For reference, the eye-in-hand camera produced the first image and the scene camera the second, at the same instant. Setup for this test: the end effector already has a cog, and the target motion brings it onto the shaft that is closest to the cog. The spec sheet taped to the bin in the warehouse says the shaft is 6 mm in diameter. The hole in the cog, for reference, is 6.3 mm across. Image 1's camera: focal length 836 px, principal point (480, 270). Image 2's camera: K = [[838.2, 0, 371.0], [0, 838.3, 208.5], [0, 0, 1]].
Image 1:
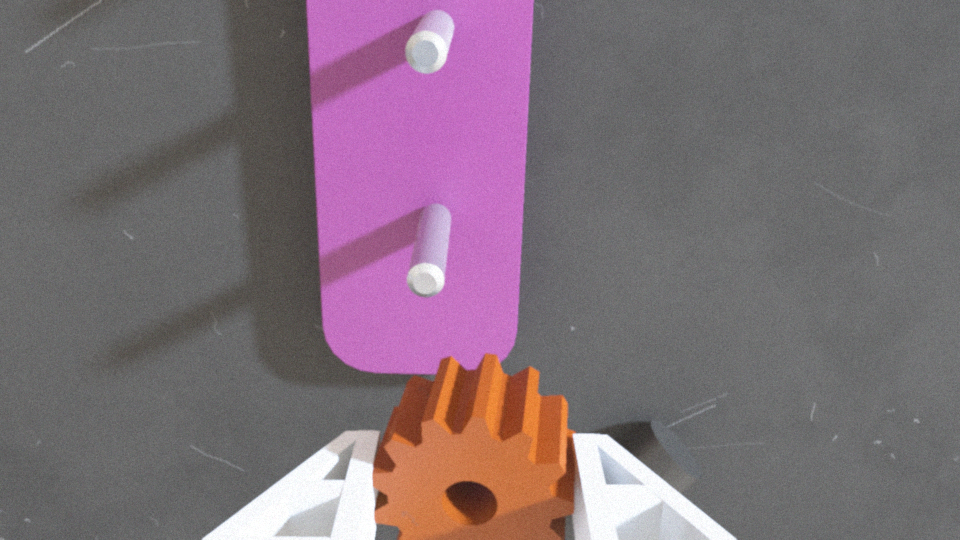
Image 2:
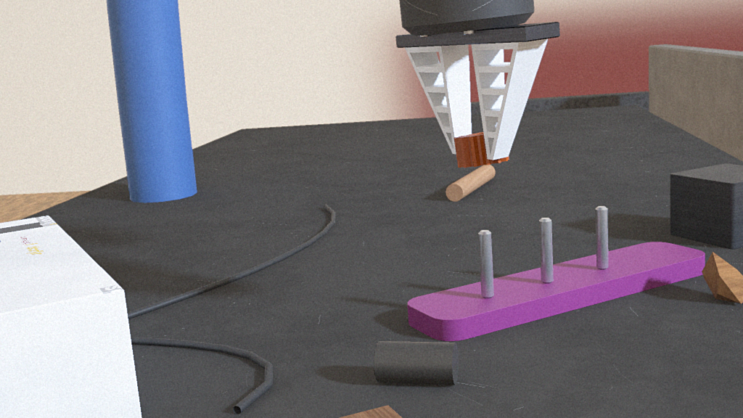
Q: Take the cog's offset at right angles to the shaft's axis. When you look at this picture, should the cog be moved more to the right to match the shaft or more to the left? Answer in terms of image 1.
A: left

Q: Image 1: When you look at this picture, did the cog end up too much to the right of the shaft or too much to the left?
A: right

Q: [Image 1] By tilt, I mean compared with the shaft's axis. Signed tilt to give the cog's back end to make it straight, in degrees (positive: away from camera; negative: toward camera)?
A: -2°

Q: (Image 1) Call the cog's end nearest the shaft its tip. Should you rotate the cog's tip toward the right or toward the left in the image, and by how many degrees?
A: Toward the left, 6°

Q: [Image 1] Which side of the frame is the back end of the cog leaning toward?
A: Left

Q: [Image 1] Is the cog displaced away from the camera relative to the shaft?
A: Yes

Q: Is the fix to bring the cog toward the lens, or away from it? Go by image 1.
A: Toward the lens, 4.9 mm.

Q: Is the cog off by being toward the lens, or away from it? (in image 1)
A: Away from the lens, 4.9 mm.
